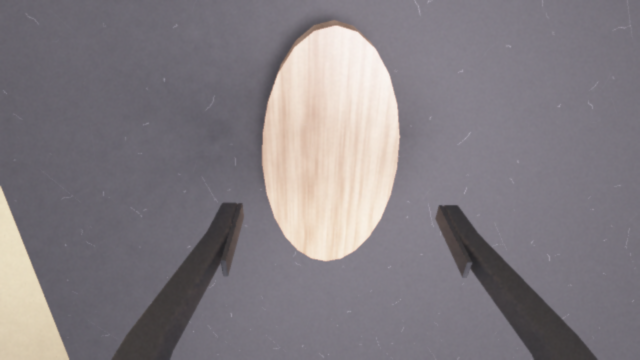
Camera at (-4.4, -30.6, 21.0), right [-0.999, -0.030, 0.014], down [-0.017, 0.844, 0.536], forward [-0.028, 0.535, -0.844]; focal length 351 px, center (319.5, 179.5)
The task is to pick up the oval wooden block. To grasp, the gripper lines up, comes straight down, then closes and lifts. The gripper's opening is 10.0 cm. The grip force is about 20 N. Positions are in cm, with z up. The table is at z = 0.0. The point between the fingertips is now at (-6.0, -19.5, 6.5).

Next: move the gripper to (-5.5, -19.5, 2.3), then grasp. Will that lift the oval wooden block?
No

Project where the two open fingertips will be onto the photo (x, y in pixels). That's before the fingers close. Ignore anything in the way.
(248, 167) and (409, 169)

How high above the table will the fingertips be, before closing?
2.3 cm

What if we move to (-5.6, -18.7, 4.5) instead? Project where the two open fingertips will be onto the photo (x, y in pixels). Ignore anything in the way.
(244, 199) and (417, 201)

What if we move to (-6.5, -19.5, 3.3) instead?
(262, 176) and (429, 178)

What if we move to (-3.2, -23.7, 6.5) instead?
(172, 134) and (395, 137)

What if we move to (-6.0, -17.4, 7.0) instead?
(245, 247) and (430, 249)

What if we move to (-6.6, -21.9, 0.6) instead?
(266, 120) and (425, 123)

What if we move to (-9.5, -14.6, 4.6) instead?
(311, 253) and (467, 255)

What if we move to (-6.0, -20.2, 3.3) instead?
(252, 166) and (422, 168)

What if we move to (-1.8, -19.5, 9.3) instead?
(137, 246) and (362, 248)
